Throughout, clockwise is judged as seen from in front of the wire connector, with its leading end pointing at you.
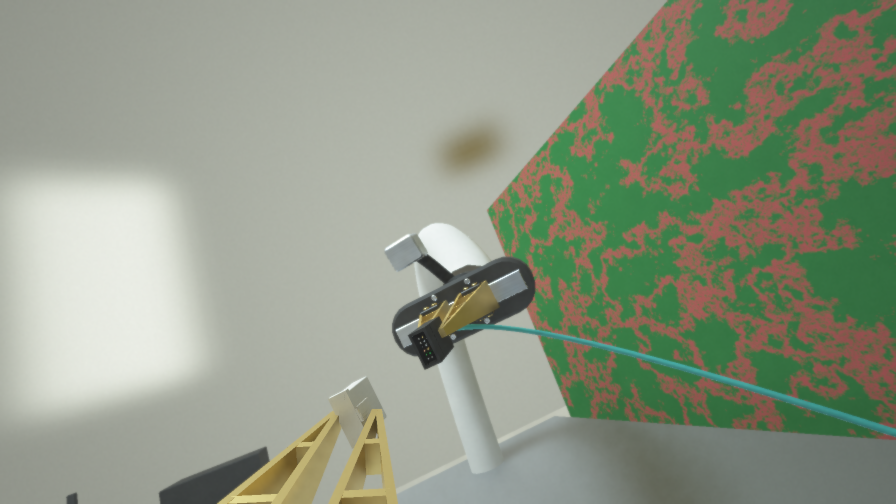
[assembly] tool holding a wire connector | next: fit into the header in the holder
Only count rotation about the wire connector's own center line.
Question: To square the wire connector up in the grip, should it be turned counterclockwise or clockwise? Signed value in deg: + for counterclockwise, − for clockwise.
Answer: 26
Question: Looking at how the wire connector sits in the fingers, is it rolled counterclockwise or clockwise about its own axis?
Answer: clockwise
